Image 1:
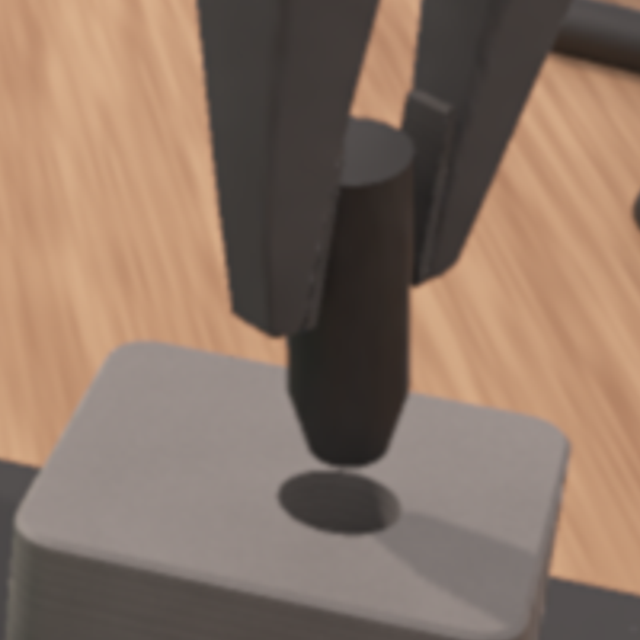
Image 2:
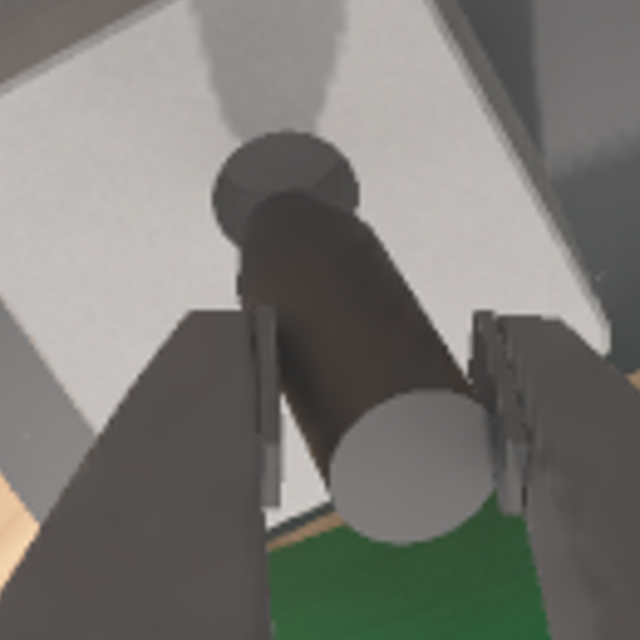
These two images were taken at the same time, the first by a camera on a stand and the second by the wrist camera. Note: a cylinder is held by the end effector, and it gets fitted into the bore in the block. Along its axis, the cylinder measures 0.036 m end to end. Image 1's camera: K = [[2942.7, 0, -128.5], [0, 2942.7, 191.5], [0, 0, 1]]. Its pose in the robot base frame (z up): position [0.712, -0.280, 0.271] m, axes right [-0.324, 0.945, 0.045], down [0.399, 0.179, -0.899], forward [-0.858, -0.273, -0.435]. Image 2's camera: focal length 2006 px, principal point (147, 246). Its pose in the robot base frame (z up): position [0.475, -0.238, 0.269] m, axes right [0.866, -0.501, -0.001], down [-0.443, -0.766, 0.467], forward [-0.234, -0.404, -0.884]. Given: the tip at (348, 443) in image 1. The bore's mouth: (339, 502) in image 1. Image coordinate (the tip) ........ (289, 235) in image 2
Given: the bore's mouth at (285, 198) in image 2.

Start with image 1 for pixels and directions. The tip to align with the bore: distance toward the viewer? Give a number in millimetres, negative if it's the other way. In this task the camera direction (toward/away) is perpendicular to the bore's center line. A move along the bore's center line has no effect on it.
0
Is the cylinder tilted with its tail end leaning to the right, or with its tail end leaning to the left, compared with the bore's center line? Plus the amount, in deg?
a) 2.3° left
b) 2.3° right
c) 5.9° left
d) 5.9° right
c
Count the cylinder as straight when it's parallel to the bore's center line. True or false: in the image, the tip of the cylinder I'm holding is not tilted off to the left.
True
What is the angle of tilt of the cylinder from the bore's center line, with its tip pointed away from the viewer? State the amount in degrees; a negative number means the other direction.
8.8
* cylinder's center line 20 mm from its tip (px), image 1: (348, 285)
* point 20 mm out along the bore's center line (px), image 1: (361, 333)
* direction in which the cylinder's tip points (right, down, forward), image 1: [0.09, 0.83, 0.54]
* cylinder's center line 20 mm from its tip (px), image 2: (353, 353)
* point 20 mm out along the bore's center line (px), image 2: (301, 311)
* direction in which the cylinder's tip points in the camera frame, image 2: [-0.18, -0.45, 0.87]
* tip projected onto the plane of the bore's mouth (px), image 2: (284, 198)
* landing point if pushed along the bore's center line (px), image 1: (340, 501)
